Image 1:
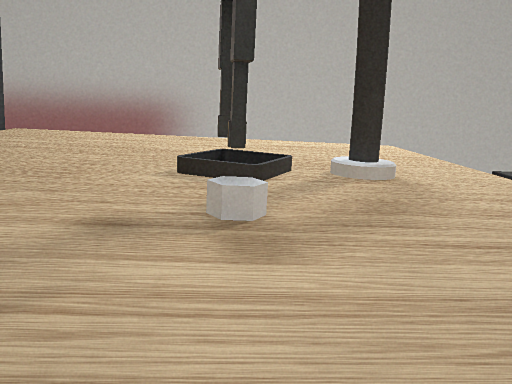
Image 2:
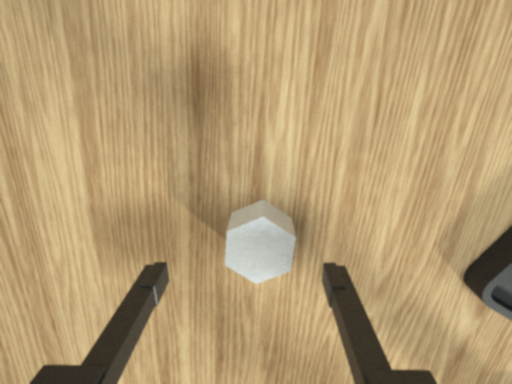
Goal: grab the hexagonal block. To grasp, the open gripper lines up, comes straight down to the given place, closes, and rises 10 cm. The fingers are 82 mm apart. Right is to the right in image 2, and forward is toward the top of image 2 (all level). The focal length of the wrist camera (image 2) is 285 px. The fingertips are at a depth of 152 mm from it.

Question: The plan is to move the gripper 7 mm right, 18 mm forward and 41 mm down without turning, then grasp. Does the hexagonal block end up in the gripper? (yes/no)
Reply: no

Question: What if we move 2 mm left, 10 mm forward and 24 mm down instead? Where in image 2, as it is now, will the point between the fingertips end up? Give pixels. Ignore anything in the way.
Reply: [243, 233]

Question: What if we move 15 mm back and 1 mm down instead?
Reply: [245, 293]

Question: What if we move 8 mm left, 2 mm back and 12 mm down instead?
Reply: [231, 262]

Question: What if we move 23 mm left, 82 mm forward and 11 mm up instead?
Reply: [181, 114]
